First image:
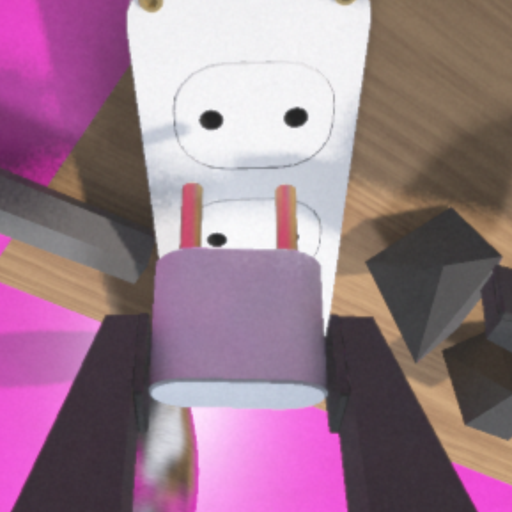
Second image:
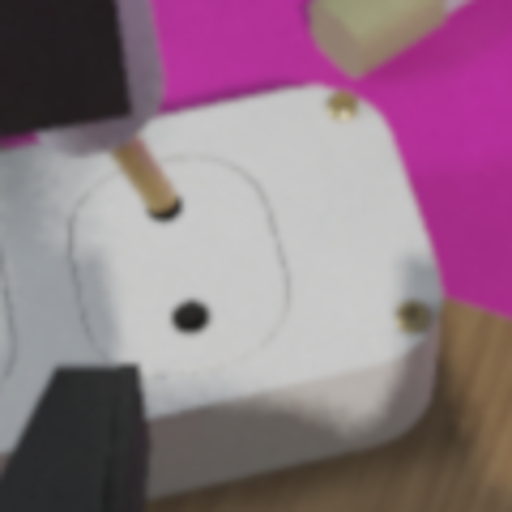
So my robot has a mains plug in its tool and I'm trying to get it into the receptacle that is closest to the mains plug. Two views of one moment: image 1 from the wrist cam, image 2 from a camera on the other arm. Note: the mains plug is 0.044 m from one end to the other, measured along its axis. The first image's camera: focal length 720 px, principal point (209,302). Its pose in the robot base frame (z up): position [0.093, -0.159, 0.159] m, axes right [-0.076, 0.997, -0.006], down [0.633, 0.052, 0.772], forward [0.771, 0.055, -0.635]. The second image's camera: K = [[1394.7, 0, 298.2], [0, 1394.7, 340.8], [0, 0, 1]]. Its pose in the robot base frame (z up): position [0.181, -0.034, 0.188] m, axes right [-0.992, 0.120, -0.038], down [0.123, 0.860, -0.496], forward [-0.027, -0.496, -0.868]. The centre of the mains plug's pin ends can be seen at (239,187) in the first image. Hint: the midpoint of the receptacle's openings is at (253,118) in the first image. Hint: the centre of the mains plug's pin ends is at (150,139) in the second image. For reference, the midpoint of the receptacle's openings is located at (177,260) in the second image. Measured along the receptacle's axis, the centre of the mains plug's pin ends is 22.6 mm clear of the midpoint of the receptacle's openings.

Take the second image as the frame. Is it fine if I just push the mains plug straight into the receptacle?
No. Tilt the mains plug's rear end 14.2 degrees right, pivoting on its leading end. Turn it 2.5 degrees counterclockwise, as seen from its rear end. Move the mains plug 0.0037 m closer to the camera. Then push it straight in.

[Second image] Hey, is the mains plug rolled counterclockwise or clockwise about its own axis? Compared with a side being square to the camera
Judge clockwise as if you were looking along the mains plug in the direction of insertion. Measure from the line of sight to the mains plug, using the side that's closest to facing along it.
clockwise
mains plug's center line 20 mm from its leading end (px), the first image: (238,274)
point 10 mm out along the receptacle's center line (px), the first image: (255,147)
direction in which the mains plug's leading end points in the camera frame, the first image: [0.02, -0.90, 0.43]
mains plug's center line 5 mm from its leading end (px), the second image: (135,116)
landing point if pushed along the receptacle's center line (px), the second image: (171,239)
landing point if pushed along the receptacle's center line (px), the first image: (236,119)

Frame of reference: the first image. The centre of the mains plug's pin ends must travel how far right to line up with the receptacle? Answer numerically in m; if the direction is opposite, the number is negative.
+0.0037

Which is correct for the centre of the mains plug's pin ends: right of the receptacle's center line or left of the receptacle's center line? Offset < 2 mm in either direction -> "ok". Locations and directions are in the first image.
left

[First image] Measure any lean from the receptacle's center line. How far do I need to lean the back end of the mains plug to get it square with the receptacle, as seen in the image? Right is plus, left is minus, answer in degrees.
2.1°

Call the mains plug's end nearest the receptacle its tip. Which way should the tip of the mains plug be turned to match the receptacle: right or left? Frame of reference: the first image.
Left
